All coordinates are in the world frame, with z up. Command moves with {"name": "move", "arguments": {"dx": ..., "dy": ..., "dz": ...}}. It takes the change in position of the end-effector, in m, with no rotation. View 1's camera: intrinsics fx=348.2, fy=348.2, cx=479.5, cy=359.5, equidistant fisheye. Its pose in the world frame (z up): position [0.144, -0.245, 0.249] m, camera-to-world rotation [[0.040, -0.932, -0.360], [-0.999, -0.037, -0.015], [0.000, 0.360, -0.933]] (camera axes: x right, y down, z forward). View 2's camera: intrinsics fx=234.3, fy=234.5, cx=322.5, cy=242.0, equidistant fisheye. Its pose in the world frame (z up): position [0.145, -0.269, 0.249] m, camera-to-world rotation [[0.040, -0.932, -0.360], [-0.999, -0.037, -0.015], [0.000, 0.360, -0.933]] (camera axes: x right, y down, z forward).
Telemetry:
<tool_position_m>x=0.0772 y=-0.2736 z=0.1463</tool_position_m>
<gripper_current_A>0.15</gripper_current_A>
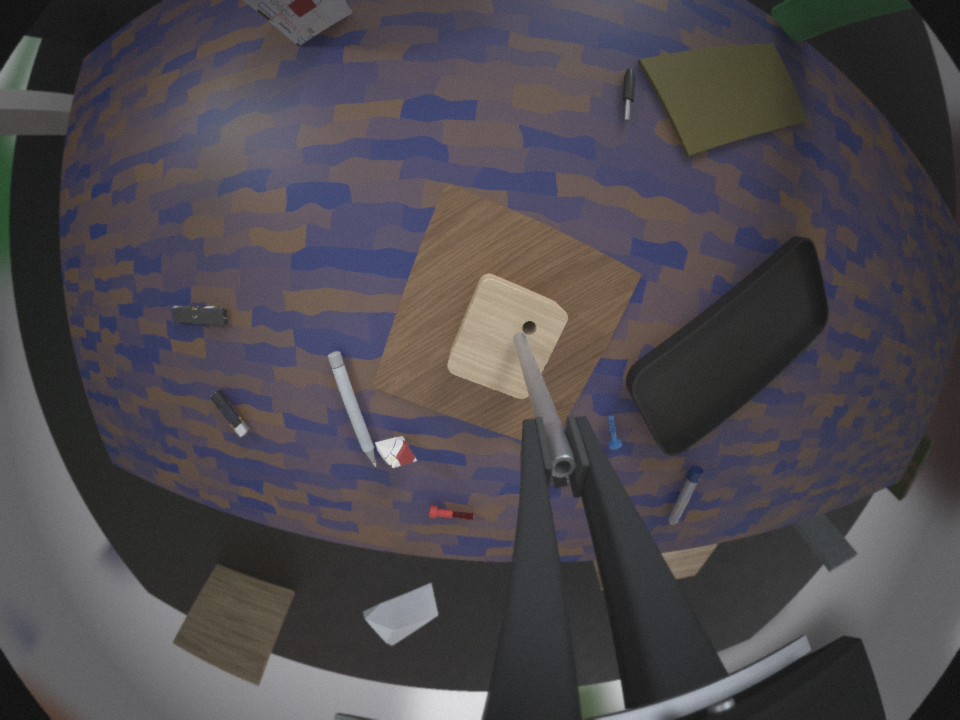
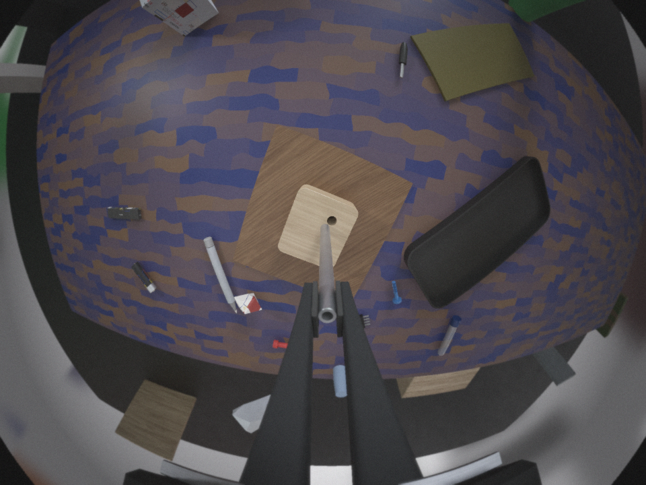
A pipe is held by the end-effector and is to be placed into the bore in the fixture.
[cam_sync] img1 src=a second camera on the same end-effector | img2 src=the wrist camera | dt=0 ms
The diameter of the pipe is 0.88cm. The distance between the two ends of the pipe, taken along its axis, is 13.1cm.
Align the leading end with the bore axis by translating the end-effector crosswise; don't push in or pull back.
{"name": "move", "arguments": {"dx": 0.0067, "dy": -0.0064, "dz": 0.0000}}
